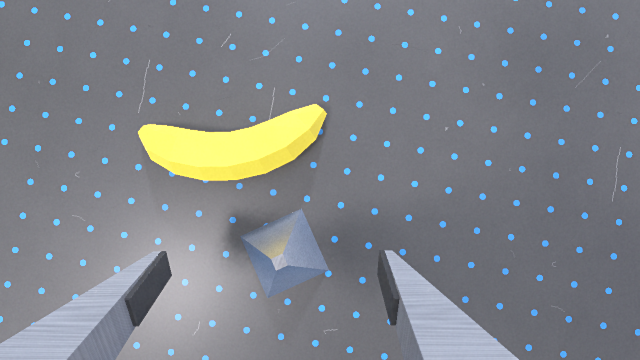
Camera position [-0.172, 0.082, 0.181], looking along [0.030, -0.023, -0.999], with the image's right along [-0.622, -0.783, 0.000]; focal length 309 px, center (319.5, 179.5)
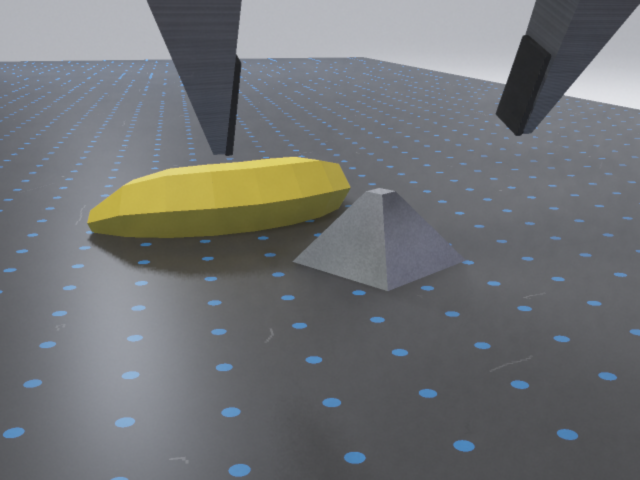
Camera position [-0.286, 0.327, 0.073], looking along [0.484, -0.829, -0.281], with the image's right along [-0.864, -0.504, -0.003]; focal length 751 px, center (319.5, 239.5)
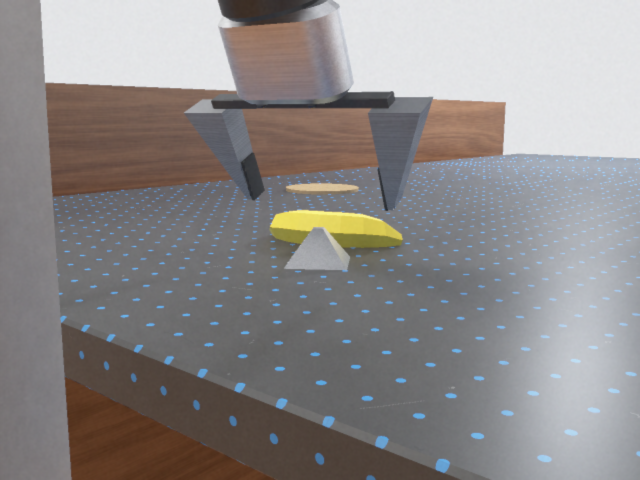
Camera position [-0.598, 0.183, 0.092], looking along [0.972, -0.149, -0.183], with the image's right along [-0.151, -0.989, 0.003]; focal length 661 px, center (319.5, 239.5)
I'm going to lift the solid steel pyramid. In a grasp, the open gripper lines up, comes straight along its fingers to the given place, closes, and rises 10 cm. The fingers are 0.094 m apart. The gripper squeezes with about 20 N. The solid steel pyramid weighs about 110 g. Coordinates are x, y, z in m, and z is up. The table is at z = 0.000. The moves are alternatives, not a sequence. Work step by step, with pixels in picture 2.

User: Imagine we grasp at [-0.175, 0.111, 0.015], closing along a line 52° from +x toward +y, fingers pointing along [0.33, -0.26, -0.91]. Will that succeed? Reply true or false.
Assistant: Open fingertips: [220, 219] and [480, 193]
Their height above the table: 0.015 m
Way in: clear.
The fingers overlap it by 0.011 m from their tips.
They meet a corner or a slope.
That's too steep for friction to hold.
Answer: false

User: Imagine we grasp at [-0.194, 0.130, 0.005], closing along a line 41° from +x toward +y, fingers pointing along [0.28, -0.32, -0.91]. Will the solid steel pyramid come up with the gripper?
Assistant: Open fingertips: [228, 266] and [530, 247]
Their height above the table: 0.005 m
Way in: clear.
The fingers overlap it by 0.010 m from their tips.
They meet a corner or a slope.
That's too steep for friction to hold.
Answer: No.
